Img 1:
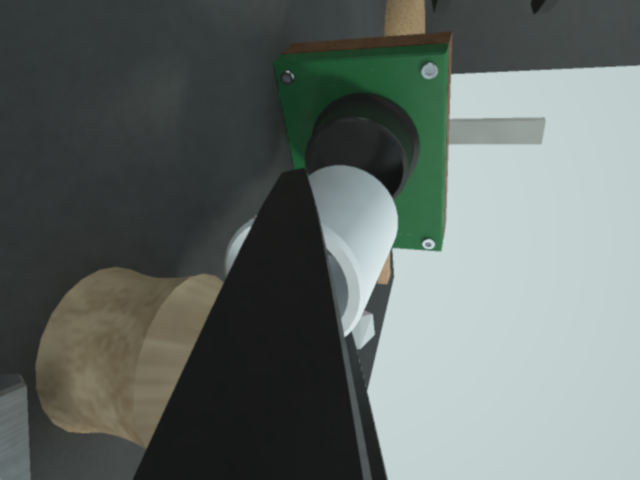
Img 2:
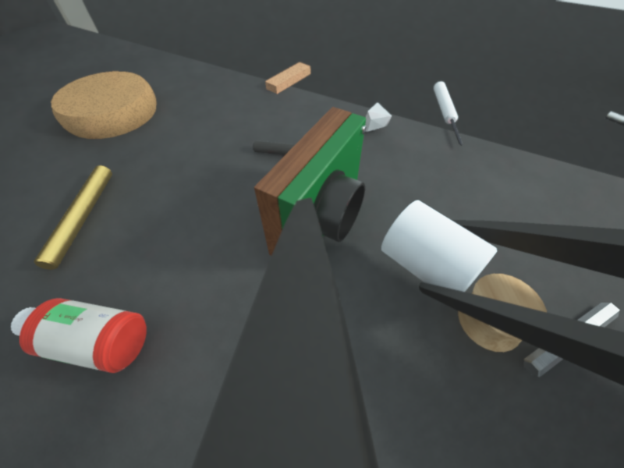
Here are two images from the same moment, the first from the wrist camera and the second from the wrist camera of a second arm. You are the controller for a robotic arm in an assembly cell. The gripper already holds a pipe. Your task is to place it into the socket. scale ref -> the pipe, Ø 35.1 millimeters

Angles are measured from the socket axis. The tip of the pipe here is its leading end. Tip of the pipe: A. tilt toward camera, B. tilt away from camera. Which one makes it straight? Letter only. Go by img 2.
A

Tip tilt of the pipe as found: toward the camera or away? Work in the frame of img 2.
As found, the tip is tilted 11° away from the camera.

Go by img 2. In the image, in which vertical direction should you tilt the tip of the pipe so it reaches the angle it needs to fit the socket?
Down

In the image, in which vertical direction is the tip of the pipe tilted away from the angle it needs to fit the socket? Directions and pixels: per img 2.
Up

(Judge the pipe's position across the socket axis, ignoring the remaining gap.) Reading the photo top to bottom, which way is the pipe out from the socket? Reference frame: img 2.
Toward the top
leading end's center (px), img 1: [342, 219]
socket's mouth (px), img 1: [354, 167]
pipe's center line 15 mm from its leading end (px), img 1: [329, 237]
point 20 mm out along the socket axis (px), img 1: [341, 197]
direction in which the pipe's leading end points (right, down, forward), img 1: [0.31, -0.37, 0.88]
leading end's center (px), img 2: [400, 226]
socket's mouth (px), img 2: [352, 213]
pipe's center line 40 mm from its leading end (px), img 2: [465, 270]
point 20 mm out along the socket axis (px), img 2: [382, 225]
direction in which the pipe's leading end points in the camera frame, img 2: [-0.70, -0.56, 0.44]
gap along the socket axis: 30 mm
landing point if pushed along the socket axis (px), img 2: [354, 207]
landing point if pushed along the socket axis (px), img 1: [362, 173]
